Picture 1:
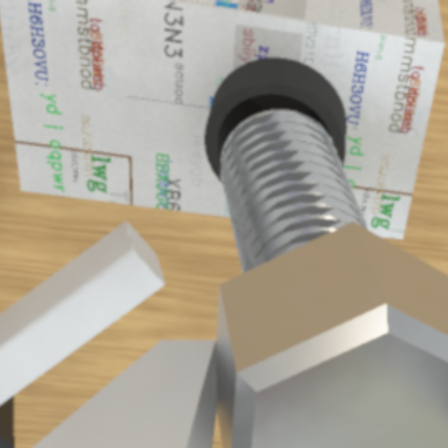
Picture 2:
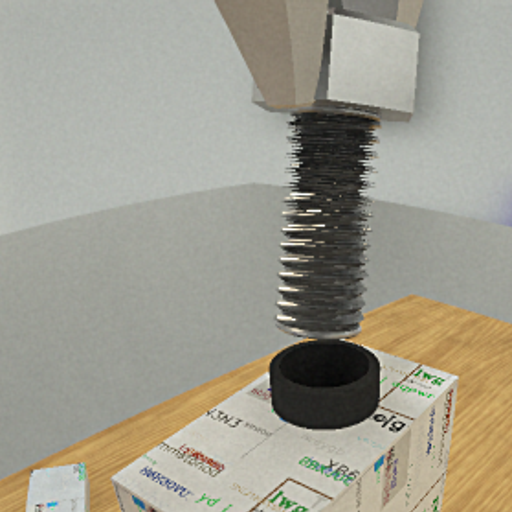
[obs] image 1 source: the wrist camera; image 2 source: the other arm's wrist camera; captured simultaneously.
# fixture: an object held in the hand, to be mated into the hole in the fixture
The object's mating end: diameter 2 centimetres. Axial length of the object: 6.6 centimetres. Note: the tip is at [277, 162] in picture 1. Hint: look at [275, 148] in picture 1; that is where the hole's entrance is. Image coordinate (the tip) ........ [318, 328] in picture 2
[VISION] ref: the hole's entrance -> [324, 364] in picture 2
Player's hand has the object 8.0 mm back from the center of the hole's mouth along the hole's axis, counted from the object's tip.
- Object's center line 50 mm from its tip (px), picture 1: [338, 350]
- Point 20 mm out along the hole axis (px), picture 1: [266, 210]
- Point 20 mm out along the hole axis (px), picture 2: [322, 280]
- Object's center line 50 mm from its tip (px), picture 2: [336, 99]
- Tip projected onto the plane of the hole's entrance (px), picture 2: [319, 360]
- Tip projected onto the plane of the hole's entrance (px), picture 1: [280, 139]
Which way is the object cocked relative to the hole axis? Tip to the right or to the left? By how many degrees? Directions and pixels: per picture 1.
Left, 13 degrees
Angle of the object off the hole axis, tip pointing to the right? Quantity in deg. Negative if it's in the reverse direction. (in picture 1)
-13
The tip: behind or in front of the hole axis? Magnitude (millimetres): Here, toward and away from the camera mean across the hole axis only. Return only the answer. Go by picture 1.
In front, 2.1 mm
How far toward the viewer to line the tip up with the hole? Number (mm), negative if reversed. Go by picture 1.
-2.1
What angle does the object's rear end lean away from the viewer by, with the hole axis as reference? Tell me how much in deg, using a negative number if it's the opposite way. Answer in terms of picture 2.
+12
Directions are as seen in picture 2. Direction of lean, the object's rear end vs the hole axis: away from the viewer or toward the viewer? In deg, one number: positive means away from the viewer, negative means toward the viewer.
+12
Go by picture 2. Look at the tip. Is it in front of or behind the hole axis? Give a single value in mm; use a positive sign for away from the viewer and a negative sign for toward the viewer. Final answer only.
+1.8
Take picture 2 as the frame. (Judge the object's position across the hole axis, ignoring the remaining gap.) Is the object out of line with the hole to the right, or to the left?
left
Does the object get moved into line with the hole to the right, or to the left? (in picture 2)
right
